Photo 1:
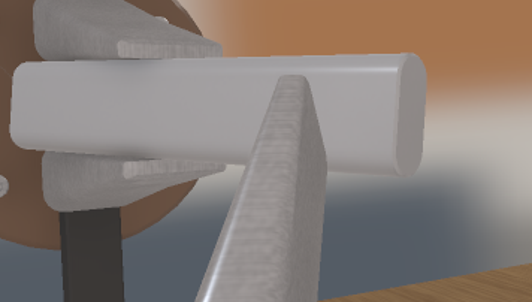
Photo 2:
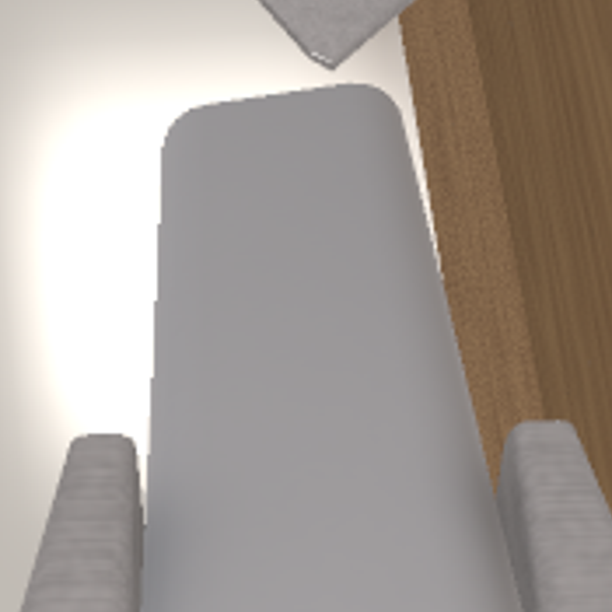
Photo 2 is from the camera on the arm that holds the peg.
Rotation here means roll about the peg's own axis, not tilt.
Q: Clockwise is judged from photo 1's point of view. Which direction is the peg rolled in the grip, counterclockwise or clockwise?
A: clockwise
